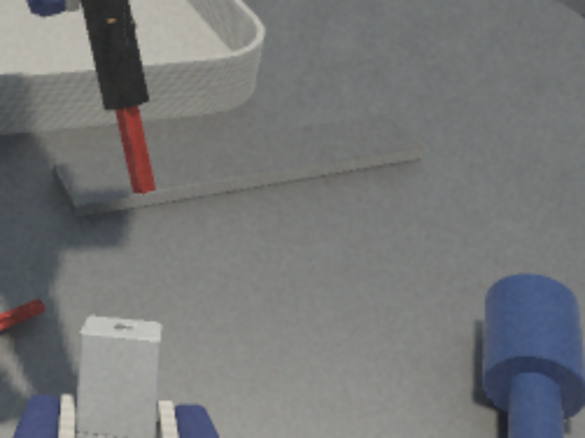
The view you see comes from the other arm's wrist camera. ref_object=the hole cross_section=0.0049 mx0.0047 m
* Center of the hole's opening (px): (122, 326)
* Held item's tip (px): (145, 190)
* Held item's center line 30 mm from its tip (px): (107, 13)
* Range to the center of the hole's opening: 14.7 cm
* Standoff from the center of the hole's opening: 22.4 mm
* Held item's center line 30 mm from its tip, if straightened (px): (154, 10)
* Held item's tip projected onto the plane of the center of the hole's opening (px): (138, 326)
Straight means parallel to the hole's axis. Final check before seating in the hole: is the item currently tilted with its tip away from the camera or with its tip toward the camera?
It is tilted with its tip 14° away from the camera.
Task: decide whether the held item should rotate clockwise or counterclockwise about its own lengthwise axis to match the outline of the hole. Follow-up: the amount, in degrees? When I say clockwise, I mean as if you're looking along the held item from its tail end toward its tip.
Hard to tell from this view: somewhere between 45 deg clockwise and 0 deg. I'd look again from closer, or from another side.
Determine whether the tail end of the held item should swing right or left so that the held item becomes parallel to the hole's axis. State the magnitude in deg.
Right, 14 deg
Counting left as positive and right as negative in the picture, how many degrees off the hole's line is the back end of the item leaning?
14°
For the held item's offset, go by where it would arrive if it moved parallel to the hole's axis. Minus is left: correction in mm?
-2.6 mm
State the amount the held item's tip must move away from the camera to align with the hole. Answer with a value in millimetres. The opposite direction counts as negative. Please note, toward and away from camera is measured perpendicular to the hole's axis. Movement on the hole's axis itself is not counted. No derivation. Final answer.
-1.2
